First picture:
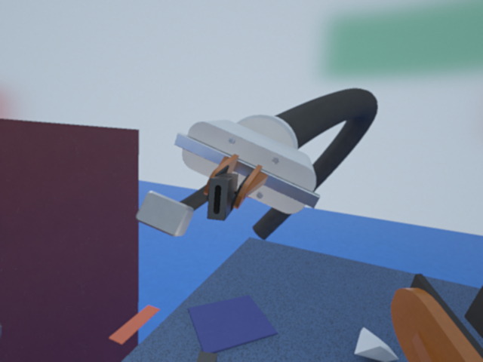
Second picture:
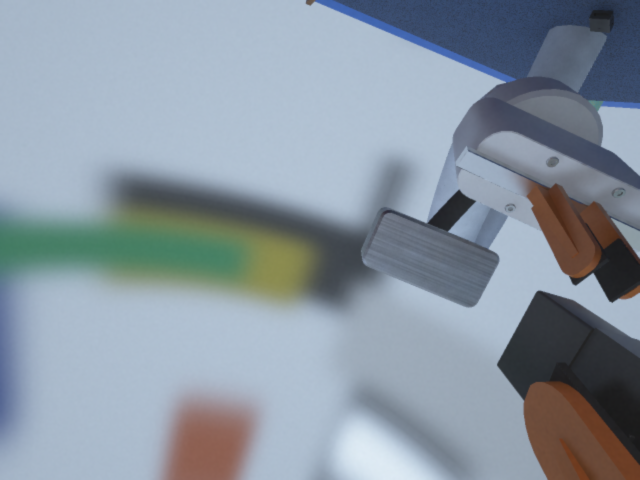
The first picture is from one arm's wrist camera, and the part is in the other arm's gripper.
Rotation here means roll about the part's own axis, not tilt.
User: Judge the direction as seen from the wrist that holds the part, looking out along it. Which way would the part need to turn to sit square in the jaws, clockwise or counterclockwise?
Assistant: counterclockwise
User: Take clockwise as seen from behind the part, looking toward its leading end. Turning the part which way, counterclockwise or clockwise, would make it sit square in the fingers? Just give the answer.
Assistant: counterclockwise
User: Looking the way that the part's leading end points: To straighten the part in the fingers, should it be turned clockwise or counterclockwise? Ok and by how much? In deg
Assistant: 19.4° counterclockwise
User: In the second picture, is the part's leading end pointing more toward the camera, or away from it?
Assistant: away
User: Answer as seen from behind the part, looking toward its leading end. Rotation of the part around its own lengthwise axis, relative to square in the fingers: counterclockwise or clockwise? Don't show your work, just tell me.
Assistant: clockwise
